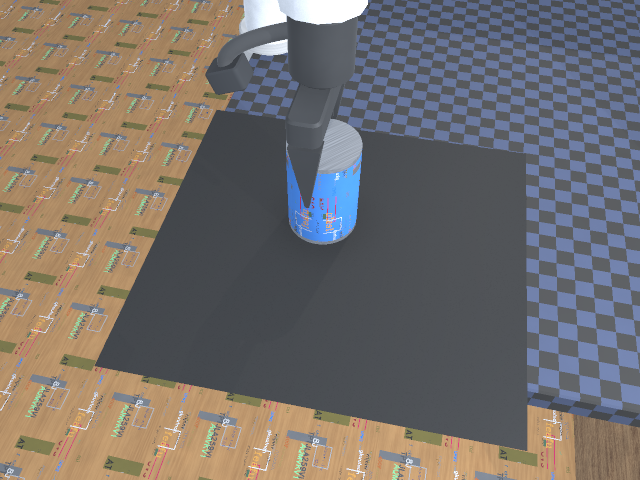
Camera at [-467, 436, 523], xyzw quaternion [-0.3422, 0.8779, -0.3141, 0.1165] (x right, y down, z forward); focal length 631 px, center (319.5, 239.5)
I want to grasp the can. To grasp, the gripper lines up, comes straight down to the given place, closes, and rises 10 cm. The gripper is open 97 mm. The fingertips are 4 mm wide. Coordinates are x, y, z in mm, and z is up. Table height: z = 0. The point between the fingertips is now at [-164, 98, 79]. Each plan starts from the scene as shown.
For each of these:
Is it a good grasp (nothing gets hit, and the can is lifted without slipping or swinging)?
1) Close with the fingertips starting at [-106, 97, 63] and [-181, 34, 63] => No.
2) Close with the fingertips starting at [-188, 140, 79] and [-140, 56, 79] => Yes.
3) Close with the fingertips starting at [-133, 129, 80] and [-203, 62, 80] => Yes.
